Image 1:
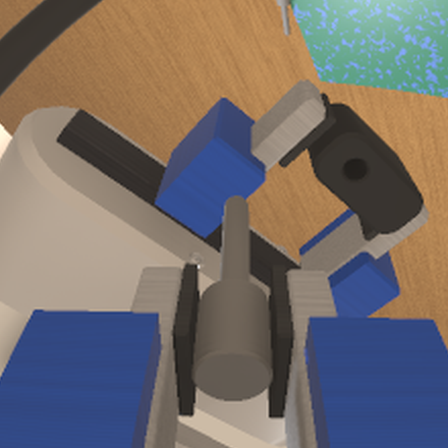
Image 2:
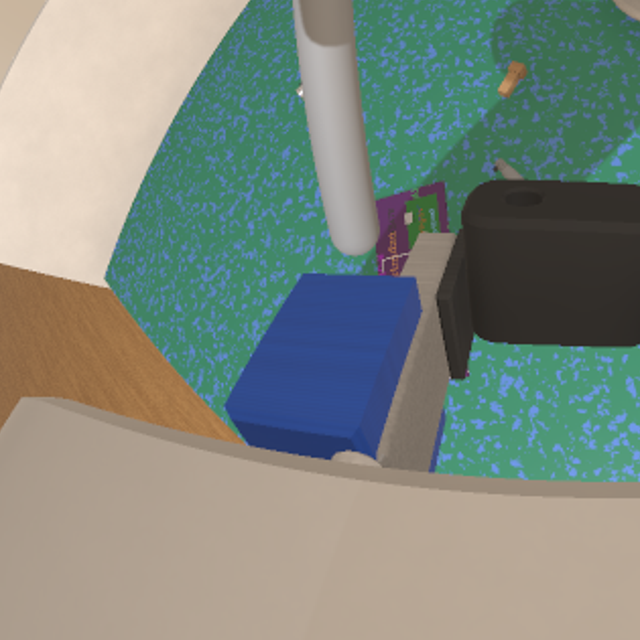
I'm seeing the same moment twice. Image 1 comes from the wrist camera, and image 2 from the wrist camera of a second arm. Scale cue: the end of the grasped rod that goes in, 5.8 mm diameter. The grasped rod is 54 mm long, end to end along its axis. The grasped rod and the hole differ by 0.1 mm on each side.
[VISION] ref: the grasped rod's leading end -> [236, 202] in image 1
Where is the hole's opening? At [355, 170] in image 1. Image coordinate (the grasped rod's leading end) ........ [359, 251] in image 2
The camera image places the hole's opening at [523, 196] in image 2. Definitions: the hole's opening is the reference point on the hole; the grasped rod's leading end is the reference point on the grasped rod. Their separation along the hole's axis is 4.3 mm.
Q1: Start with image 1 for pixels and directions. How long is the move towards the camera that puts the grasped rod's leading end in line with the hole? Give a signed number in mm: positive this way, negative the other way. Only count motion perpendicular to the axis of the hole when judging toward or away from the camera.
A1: 0.5
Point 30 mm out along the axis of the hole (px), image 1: [384, 240]
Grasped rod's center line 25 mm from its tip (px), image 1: [234, 265]
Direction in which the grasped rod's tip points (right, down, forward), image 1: [0.00, -0.68, 0.73]
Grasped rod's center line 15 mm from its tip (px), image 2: [336, 126]
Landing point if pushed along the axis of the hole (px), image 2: [366, 282]
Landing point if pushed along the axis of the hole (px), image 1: [236, 193]
